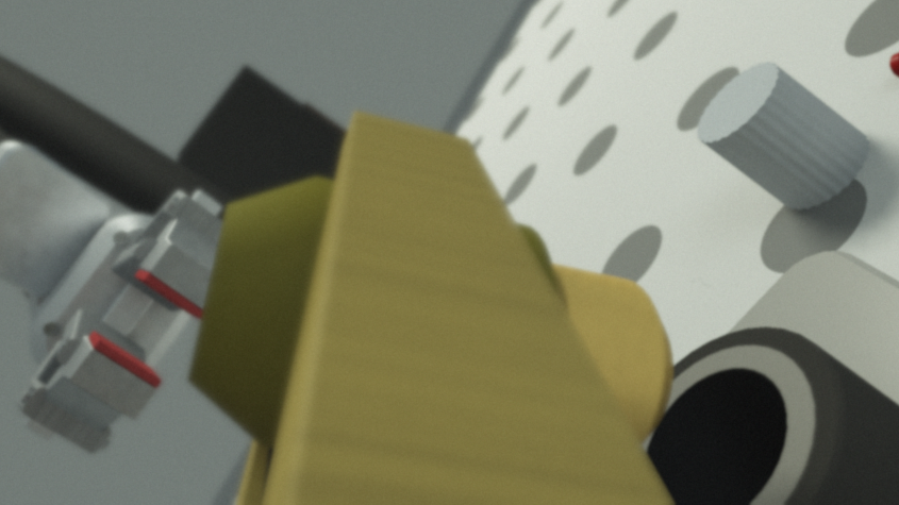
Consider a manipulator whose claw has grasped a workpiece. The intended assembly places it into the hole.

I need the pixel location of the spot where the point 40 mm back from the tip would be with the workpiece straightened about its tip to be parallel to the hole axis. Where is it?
(284, 132)

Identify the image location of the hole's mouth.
(709, 445)

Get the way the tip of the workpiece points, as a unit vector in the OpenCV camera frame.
[0.96, 0.22, 0.17]

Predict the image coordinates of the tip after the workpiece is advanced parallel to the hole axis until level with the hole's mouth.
(737, 448)

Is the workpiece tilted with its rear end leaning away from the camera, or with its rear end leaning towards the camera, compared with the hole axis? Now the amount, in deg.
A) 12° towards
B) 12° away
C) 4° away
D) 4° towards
D

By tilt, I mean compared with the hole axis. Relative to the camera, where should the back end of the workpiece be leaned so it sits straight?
Away from the camera

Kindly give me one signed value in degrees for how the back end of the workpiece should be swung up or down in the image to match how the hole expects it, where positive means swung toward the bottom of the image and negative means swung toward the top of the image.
-22°

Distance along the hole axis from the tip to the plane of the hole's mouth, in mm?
13 mm

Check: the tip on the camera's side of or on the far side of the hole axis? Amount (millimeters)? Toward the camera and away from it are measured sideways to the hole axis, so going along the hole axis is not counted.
camera's side, 3 mm

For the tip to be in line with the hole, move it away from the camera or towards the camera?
away

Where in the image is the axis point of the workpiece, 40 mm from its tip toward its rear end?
(214, 292)

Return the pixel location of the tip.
(633, 375)
